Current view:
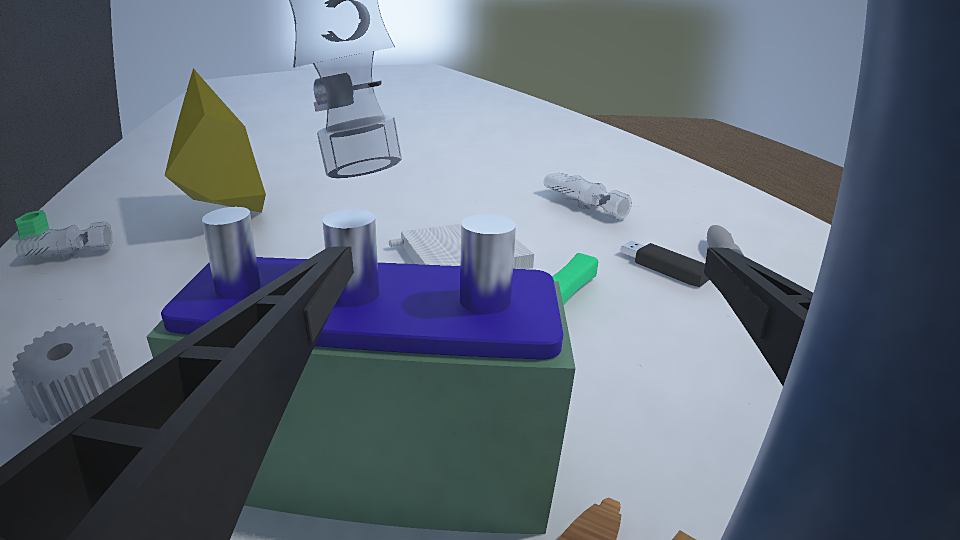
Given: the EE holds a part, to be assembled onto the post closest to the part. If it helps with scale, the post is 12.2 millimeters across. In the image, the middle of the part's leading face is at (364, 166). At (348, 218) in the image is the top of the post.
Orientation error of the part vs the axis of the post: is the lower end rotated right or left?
right
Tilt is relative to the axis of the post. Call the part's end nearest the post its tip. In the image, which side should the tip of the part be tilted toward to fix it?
Left
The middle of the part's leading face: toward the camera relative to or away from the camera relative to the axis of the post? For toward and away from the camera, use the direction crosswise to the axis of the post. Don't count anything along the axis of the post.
away
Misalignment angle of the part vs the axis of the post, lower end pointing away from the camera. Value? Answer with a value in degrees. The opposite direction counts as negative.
-4
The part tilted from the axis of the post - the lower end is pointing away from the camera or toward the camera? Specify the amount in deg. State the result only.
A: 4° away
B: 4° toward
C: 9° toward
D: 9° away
B
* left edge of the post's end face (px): (322, 220)
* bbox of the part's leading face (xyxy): [326, 156, 402, 178]
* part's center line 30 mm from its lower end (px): (341, 42)
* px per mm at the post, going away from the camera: 1.5
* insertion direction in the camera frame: [-0.04, 0.89, 0.45]
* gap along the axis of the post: 9.5 mm
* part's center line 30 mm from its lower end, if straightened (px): (361, 40)
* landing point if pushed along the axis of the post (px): (365, 204)
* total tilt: 10°
